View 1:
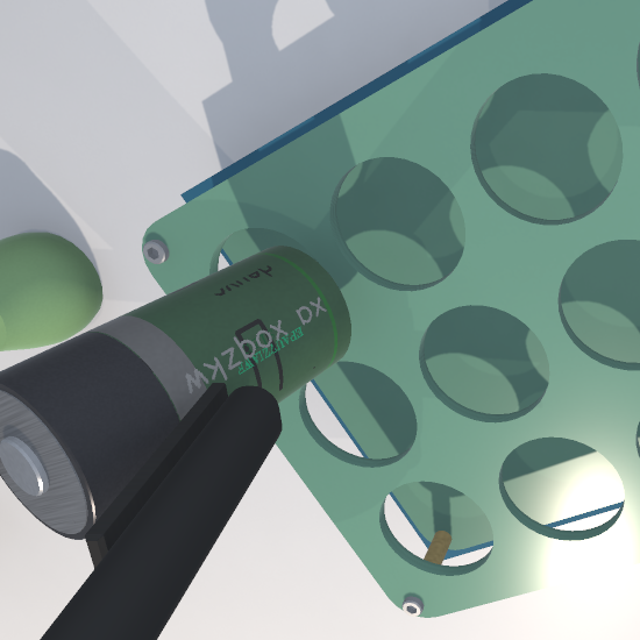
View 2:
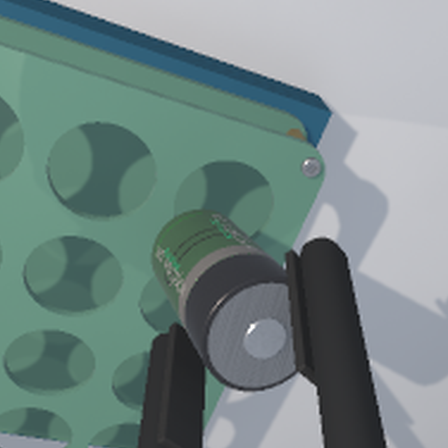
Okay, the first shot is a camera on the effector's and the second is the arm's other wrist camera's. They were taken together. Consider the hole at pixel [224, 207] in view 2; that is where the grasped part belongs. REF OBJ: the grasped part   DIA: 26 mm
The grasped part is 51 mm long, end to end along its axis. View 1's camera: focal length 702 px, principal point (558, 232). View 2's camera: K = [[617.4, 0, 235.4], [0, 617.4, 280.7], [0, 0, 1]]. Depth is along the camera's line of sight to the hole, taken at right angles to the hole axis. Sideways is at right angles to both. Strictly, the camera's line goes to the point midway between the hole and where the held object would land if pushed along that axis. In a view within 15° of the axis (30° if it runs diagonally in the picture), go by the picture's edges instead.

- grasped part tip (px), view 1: (301, 306)
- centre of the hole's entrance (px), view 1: (270, 289)
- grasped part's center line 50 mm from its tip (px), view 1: (29, 463)
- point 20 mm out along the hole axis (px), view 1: (210, 336)
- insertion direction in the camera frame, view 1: [0.18, -0.36, 0.92]
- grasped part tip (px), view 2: (198, 254)
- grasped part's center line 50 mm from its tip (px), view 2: (263, 336)
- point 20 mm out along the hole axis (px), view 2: (233, 245)
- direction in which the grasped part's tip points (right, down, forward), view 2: [-0.32, -0.37, 0.87]
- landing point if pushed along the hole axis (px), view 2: (195, 238)
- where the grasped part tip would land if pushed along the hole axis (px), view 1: (323, 287)

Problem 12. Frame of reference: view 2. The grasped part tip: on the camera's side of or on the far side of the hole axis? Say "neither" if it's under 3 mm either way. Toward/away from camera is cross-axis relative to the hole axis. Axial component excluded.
far side

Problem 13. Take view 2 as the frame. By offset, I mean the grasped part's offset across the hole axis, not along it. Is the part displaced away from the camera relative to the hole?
Yes

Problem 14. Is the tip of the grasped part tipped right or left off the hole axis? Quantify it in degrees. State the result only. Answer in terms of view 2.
left, 13 degrees

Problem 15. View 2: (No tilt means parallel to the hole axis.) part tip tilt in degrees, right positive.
-13

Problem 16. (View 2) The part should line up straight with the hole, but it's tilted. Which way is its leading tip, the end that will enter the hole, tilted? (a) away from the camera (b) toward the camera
a

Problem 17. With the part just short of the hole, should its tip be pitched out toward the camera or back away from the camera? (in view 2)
Out toward the camera
